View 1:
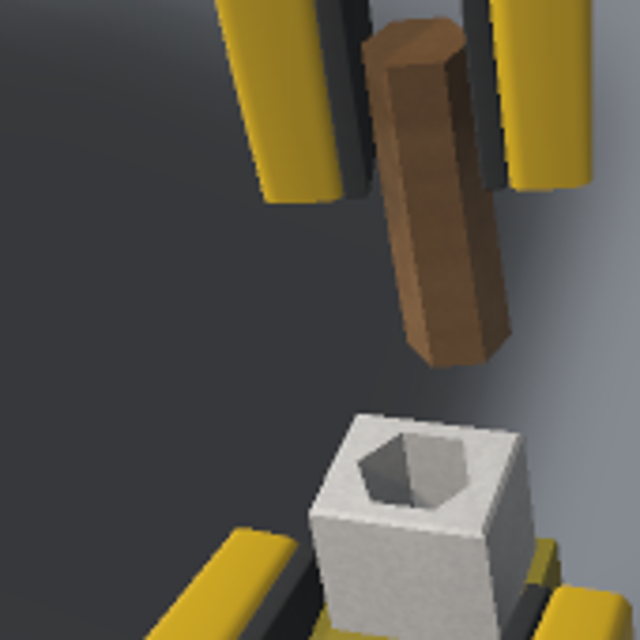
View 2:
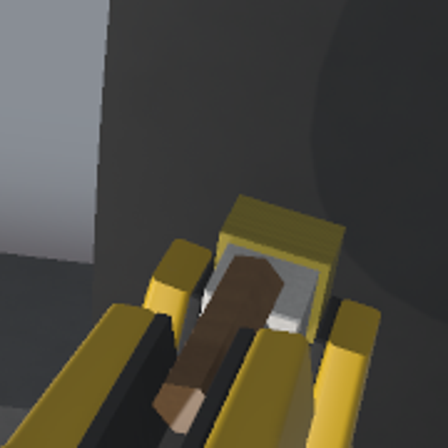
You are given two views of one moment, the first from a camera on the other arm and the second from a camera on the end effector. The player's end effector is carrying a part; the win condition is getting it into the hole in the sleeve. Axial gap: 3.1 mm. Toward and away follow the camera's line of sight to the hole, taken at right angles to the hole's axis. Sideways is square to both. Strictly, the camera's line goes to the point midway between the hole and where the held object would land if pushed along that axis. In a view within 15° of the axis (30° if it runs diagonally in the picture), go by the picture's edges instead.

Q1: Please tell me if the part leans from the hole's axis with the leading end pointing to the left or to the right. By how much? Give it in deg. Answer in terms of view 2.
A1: right, 2°
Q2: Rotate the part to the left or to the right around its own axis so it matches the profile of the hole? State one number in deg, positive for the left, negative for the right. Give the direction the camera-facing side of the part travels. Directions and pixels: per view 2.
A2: -15
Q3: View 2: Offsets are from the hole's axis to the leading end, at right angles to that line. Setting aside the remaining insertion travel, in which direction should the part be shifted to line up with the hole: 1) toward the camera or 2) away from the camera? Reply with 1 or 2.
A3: 2
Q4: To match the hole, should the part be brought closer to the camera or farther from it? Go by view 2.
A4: Farther
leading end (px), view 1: (459, 338)
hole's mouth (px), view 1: (417, 470)
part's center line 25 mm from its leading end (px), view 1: (421, 76)
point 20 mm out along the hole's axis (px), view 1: (389, 260)
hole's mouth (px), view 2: (246, 340)
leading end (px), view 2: (253, 279)
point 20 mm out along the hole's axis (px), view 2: (208, 430)
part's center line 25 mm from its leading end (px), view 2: (194, 394)
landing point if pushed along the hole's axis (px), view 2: (259, 266)
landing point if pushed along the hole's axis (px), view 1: (462, 367)
